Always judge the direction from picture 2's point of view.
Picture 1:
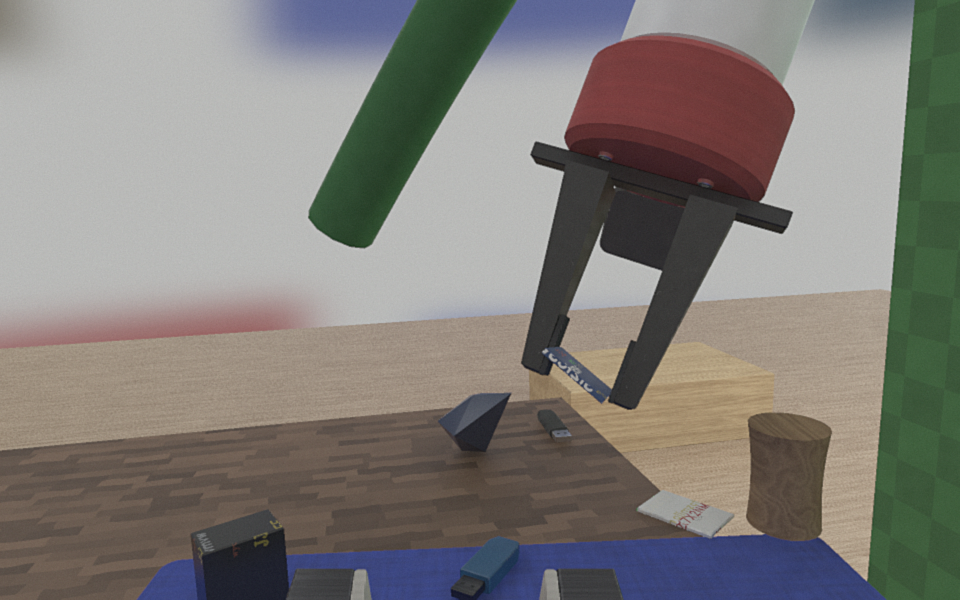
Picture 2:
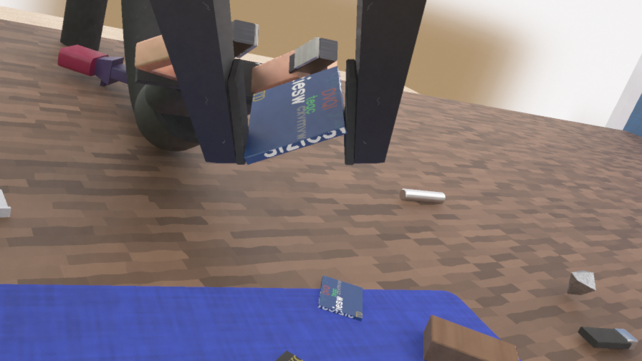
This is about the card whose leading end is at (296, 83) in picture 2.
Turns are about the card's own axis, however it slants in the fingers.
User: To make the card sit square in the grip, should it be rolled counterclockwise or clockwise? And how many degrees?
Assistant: 19° clockwise
